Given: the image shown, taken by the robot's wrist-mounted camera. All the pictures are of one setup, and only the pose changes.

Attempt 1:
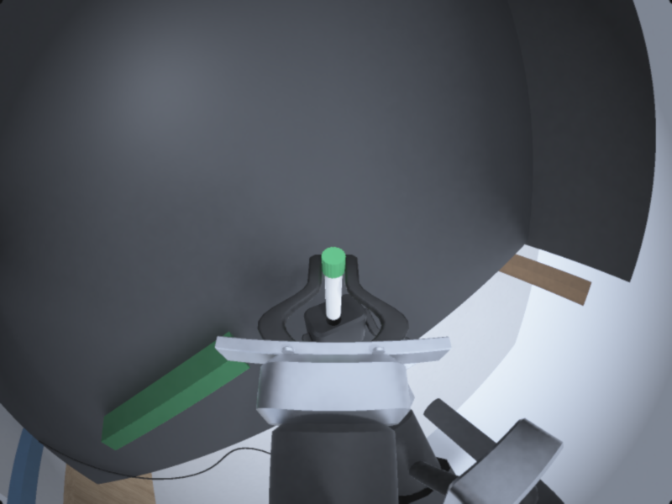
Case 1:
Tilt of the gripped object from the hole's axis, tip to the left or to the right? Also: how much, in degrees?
Left, 1°

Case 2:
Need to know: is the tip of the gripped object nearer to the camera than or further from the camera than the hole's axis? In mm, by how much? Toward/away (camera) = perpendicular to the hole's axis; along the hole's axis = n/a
Nearer, 2 mm

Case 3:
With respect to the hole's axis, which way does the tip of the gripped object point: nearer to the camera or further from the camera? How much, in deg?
Further, 8°
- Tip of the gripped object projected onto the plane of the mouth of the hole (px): [333, 322]
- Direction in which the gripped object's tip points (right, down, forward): [-0.01, 0.67, 0.74]

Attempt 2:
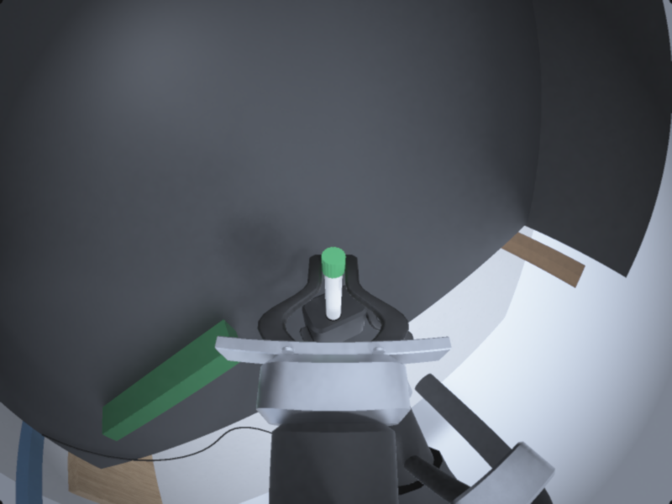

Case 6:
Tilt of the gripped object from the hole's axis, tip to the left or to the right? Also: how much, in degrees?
0°

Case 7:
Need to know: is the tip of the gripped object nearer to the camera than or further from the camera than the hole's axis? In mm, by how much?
0 mm

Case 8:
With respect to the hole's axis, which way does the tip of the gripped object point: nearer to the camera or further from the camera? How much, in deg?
0°
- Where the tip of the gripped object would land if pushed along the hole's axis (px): [333, 314]
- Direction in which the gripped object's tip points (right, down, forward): [-0.01, 0.67, 0.74]

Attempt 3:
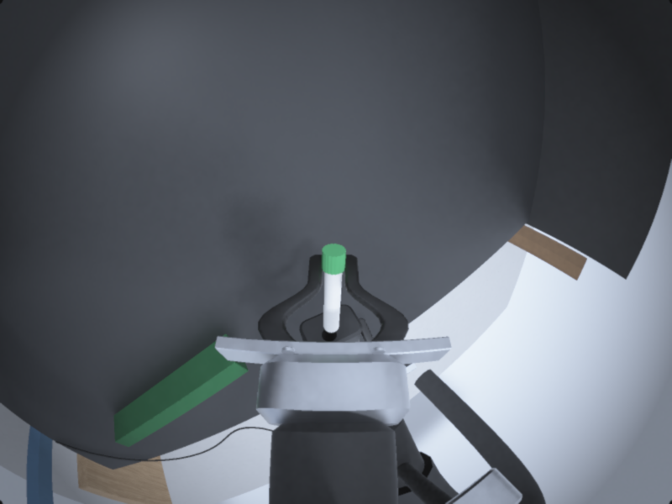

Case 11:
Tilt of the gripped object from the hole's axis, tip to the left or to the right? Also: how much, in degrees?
Left, 3°

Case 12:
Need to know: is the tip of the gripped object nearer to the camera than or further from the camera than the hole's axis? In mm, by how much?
Nearer, 2 mm

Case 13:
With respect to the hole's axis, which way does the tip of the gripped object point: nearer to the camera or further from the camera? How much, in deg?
Nearer, 16°
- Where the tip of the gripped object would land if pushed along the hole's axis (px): [331, 337]
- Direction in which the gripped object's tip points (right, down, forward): [-0.03, 0.83, 0.56]

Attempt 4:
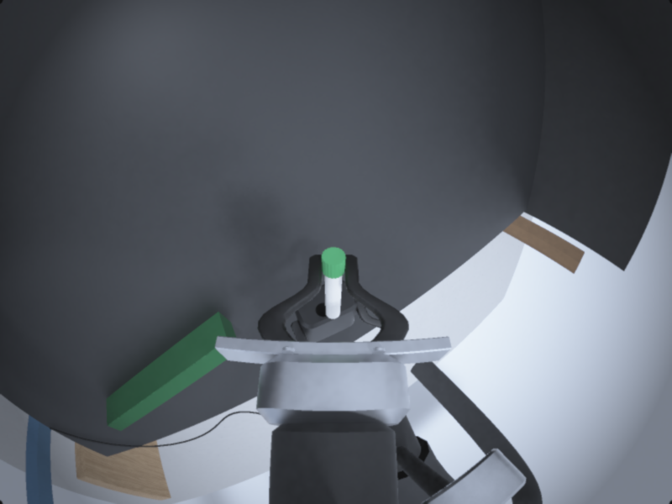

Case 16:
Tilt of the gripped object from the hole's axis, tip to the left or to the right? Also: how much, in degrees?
Left, 1°

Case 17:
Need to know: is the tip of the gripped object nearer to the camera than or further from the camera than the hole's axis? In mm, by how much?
Nearer, 4 mm

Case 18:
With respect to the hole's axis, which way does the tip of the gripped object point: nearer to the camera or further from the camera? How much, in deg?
Nearer, 4°
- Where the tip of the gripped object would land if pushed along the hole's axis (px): [332, 314]
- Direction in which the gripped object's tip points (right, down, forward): [-0.01, 0.66, 0.75]

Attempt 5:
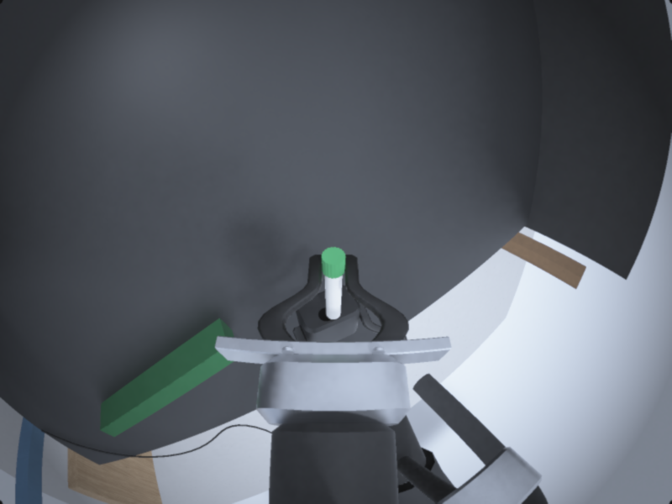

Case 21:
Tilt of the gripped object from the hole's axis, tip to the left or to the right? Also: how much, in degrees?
0°

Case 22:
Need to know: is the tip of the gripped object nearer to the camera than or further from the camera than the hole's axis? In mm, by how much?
0 mm

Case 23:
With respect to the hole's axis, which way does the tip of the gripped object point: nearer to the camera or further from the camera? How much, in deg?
0°
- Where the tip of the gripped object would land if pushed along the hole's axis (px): [333, 314]
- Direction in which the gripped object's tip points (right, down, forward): [-0.01, 0.67, 0.74]
